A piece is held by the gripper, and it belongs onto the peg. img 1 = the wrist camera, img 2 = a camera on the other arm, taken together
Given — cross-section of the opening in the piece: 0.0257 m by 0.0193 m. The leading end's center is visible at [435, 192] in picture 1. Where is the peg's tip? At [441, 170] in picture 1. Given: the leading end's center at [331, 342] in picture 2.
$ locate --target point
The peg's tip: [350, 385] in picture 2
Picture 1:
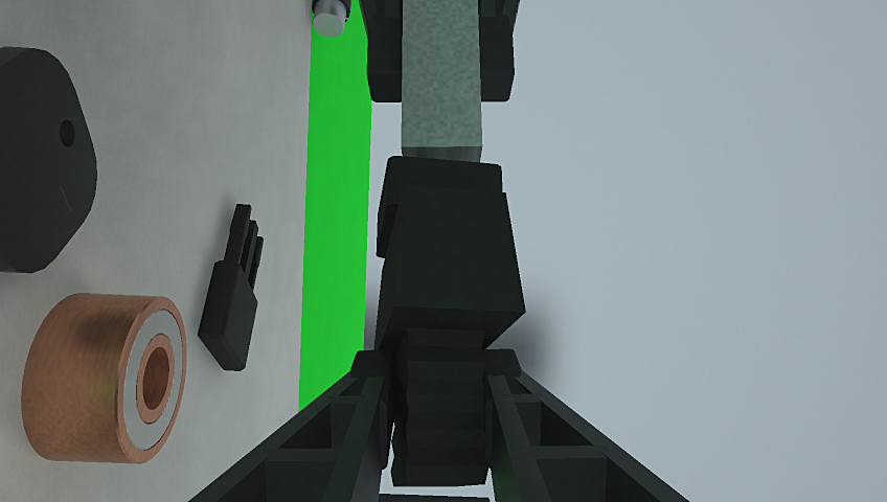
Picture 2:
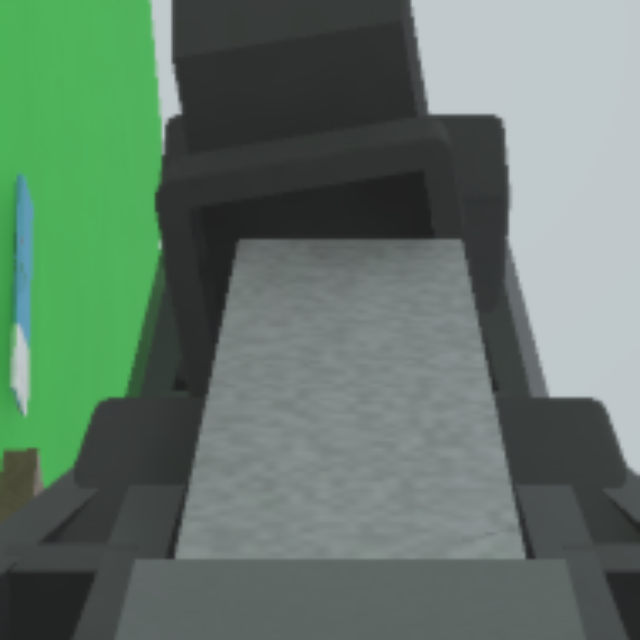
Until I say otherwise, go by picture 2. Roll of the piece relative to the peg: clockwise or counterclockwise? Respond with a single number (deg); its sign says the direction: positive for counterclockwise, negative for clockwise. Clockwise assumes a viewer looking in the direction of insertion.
-9
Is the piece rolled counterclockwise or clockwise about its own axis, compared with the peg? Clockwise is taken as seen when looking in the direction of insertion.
clockwise
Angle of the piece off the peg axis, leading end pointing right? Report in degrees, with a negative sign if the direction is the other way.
0
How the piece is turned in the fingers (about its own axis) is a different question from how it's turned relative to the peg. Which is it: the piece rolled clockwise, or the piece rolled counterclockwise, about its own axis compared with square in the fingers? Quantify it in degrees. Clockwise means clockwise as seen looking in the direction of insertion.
9° clockwise
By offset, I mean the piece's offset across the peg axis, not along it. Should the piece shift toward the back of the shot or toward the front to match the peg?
Toward the back
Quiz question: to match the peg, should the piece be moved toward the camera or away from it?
Away from it
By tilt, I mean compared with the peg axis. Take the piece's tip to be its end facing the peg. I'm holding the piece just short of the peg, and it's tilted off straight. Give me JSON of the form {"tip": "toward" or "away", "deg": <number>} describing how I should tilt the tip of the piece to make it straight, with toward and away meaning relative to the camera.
{"tip": "away", "deg": 4}
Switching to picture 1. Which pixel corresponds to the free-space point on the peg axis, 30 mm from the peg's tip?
[442, 296]
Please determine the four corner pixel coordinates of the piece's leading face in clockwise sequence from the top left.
[388, 154], [503, 163], [472, 222], [377, 216]
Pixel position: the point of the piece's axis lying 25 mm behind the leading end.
[435, 294]
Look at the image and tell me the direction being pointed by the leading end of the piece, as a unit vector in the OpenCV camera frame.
[-0.01, -0.93, 0.37]
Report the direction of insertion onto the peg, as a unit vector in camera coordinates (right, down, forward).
[-0.01, -0.95, 0.30]
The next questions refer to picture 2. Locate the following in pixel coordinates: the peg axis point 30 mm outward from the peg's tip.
[350, 275]
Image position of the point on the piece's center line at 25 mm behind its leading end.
[333, 274]
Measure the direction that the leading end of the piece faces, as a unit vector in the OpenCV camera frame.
[0.00, 0.10, -0.99]
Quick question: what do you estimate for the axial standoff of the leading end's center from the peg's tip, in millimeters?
4.6
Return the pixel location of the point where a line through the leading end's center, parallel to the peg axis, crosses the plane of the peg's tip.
[331, 361]
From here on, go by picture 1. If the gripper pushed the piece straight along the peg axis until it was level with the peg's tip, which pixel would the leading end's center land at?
[434, 174]
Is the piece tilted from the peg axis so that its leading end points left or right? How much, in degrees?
0°
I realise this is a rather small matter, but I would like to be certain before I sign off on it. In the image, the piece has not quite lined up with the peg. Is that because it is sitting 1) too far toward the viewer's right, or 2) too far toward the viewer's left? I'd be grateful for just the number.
2
